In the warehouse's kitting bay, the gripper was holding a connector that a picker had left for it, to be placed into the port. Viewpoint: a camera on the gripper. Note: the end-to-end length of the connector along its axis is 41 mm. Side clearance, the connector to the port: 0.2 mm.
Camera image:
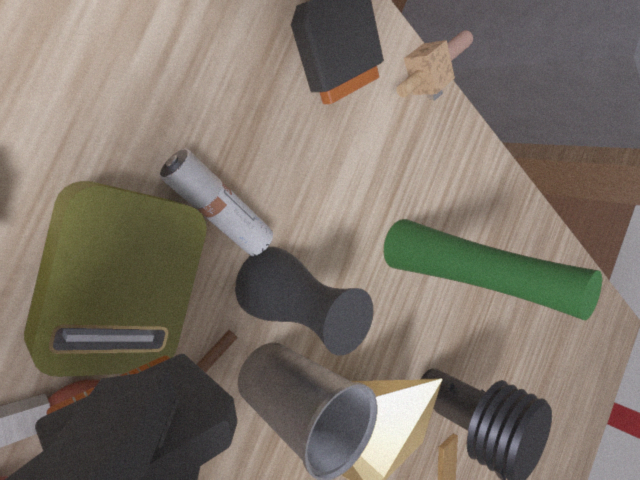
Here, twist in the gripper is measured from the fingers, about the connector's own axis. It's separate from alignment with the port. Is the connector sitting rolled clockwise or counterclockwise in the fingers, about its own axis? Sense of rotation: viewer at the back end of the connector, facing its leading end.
clockwise
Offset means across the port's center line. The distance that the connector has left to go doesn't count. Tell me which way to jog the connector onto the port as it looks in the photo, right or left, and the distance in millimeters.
Right, 6.4 millimeters
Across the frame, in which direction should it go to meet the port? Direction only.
right
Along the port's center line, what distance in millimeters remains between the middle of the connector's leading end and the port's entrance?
19.5 mm
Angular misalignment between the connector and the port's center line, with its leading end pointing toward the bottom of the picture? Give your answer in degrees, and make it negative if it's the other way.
0.6
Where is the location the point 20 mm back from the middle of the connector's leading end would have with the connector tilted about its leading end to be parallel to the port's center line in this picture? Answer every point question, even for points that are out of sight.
(137, 423)
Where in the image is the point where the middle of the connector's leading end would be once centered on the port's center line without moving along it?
(133, 363)
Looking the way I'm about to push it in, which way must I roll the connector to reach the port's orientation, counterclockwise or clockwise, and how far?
Clockwise, 25.7°.
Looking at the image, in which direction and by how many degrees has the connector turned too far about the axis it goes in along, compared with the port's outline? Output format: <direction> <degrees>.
counterclockwise 25.7
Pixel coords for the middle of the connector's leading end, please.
(114, 388)
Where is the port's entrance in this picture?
(113, 339)
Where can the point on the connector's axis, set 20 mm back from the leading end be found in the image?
(137, 422)
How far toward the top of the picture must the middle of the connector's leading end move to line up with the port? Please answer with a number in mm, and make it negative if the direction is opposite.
6.0
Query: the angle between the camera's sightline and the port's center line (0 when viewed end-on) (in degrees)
28.7
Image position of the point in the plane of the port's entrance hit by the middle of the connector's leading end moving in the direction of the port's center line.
(95, 361)
